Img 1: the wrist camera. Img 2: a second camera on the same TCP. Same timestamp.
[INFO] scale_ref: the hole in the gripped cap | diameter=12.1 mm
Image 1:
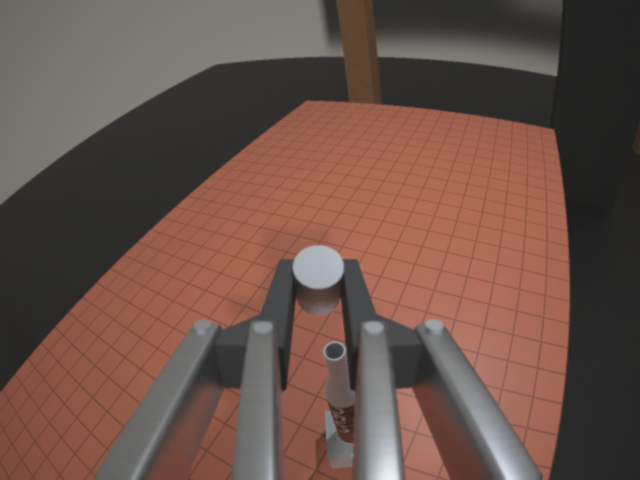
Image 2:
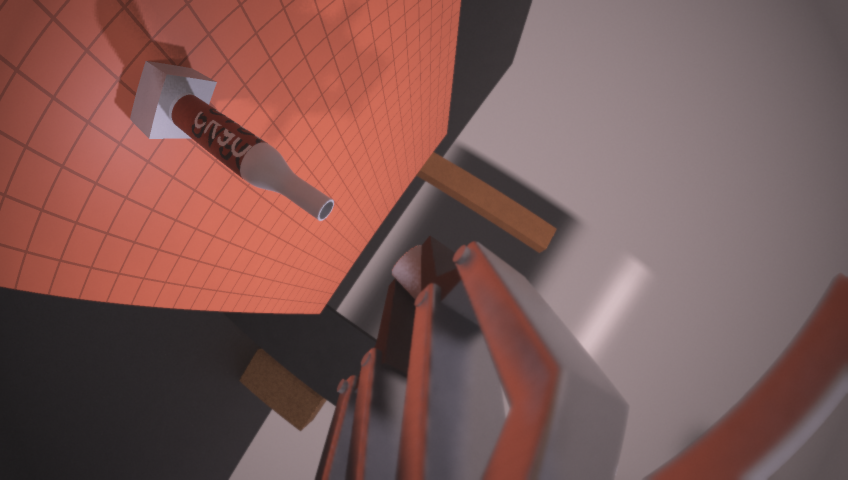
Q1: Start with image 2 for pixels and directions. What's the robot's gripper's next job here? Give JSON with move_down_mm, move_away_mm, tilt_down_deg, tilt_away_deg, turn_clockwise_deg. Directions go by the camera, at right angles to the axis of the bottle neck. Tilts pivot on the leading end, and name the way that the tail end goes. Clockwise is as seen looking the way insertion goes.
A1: {"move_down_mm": 1.5, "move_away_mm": 0.6, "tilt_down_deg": -12, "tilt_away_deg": 10, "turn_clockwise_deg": 0}
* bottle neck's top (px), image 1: (334, 350)
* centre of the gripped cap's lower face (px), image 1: (318, 296)
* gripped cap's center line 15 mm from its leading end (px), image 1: (318, 275)
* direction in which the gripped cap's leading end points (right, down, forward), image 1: [0.00, 0.57, 0.82]
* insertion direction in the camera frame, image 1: [0.14, 0.74, 0.66]
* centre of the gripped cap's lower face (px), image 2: (407, 260)
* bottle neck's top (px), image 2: (326, 210)
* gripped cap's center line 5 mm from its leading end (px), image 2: (416, 269)
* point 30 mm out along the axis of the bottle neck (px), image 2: (385, 250)
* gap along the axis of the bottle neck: 39.3 mm
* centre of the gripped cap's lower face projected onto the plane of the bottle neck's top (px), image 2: (327, 207)
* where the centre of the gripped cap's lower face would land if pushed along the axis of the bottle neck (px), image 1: (330, 351)
